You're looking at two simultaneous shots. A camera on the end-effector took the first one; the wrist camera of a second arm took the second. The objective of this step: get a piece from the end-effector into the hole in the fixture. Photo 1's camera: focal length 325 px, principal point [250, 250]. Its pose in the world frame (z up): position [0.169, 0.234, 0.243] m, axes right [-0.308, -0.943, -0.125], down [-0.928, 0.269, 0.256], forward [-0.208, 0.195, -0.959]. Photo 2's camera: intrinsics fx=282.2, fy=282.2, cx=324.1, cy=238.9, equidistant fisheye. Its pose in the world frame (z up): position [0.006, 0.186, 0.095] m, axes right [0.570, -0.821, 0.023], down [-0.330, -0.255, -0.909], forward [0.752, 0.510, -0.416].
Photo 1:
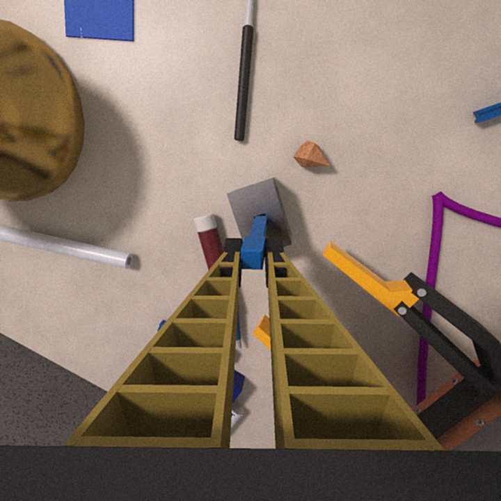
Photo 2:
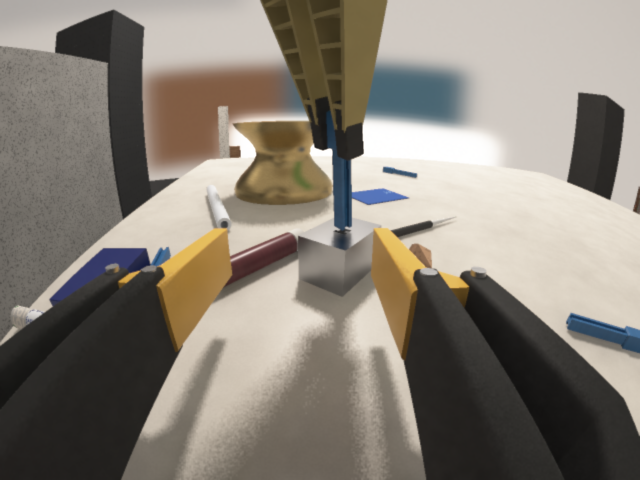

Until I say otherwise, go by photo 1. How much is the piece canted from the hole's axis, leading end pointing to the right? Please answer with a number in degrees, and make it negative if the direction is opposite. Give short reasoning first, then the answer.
Leading end at [261, 221]
50 mm back along its center line: [254, 247]
If it were straight, that would be at [251, 237]
The difference has a component of 2.7 px to the right
At about 1.94 px/mm, that's 2.7 / 1.94 = 1.4 mm
Its tail end leans asin(1.4 / 50) = 2° that way, so its leading end points to the left
=> -2
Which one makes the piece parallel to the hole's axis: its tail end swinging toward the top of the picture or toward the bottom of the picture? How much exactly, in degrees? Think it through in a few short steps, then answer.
Leading end at [261, 221]
50 mm back along its center line: [254, 247]
If it were straight, that would be at [251, 237]
The difference has a component of 9.7 px toward the bottom of the picture
At about 1.9 px/mm, that's 9.7 / 1.9 = 5.1 mm
Its tail end leans asin(5.1 / 50) = 6° that way, so its leading end points toward the top of the picture
=> Up, 6°
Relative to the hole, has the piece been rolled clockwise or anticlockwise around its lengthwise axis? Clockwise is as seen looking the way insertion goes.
Clockwise
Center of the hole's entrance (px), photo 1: [261, 220]
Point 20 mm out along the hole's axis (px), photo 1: [258, 226]
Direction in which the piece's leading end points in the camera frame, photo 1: [0.10, -0.35, 0.93]
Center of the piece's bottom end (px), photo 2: [342, 226]
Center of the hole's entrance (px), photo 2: [342, 230]
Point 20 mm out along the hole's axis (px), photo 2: [344, 198]
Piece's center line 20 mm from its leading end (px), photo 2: [342, 195]
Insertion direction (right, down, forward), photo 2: [-0.02, 0.91, 0.42]
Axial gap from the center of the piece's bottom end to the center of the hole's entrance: 2.6 mm
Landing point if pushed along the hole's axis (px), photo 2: [342, 230]
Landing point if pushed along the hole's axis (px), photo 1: [261, 220]
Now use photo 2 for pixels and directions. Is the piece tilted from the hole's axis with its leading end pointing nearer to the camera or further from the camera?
Further
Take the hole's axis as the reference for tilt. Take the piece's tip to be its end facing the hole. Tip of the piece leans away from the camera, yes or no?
Yes
